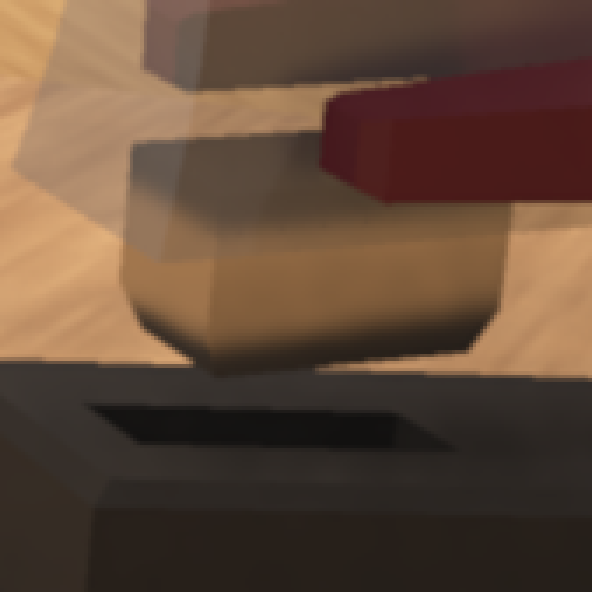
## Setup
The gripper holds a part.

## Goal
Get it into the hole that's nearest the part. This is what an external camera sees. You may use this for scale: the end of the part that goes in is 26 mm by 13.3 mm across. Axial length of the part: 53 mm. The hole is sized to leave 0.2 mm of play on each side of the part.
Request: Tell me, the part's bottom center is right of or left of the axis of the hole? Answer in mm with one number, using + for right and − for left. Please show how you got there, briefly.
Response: Bottom at (305, 340), hole at (272, 428)
Gap along the axis ≈ 7.3 mm
Pushed straight in, it lands at (294, 434)
Its miss has a component of 23.5 px right
Scale that way ≈ 13.02 px/mm
Offset = 23.5 / 13.02 = 1.8 mm
=> 1.8
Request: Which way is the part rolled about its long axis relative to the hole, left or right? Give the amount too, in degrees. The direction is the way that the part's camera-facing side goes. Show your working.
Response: Across its bottom, its midline runs from (178, 353) to (428, 328)
Matched to the hole, that would run from (166, 343) to (441, 338)
So it's rolled about 11° right
=> 11 degrees right
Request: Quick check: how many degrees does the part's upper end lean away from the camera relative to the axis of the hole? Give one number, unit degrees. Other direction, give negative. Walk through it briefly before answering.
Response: If it were straight, the part would be seen about 79° from end-on
It's seen about 71° from end-on
Its upper end leans 79 - 71 = 8° toward the camera, so its bottom points away from the camera
=> -8
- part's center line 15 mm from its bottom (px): (326, 150)
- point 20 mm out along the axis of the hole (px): (299, 169)
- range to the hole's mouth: 34.9 cm
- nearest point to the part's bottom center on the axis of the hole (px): (282, 334)
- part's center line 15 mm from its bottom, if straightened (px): (326, 144)
